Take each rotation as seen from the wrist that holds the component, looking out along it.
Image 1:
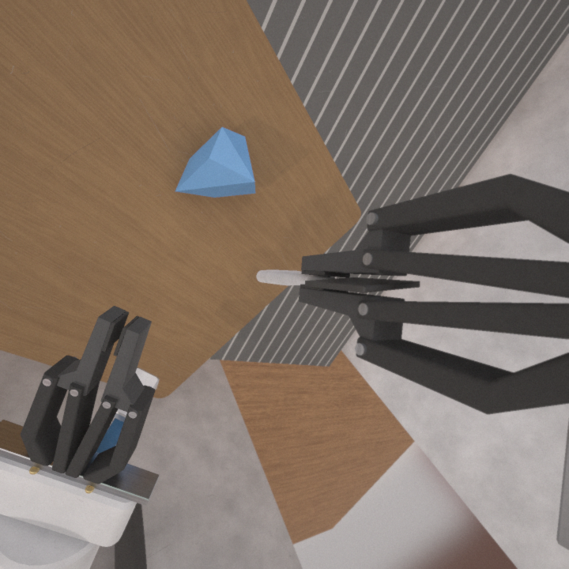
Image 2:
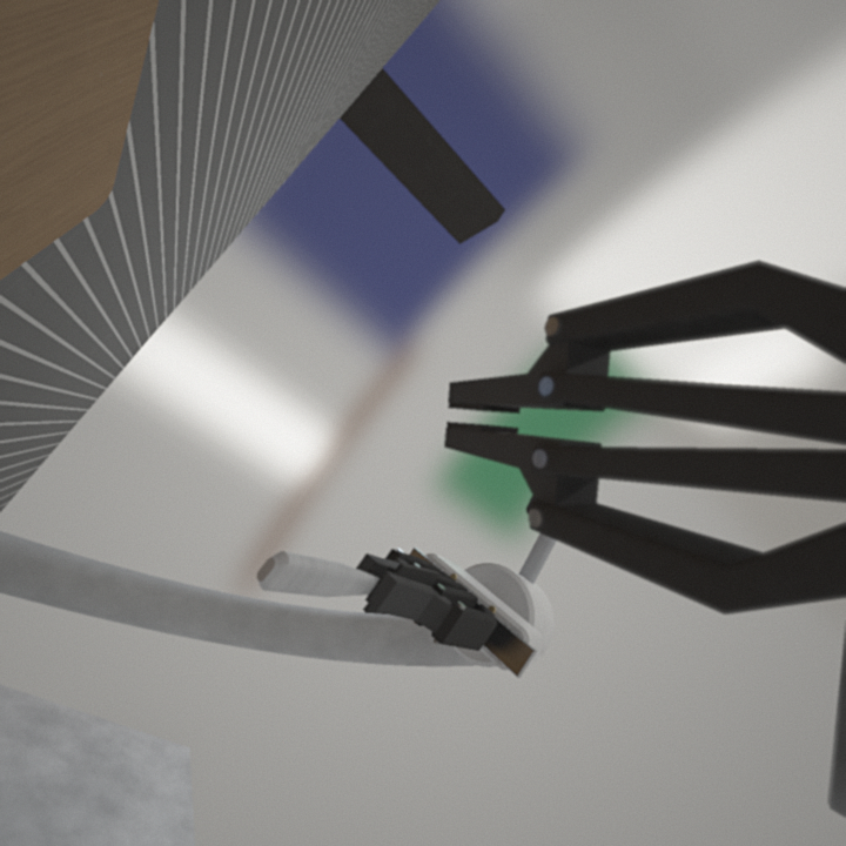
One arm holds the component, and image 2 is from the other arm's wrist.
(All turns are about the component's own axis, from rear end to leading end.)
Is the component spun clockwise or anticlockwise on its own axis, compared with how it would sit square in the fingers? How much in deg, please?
Anticlockwise, 7°
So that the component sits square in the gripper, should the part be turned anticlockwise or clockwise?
Clockwise
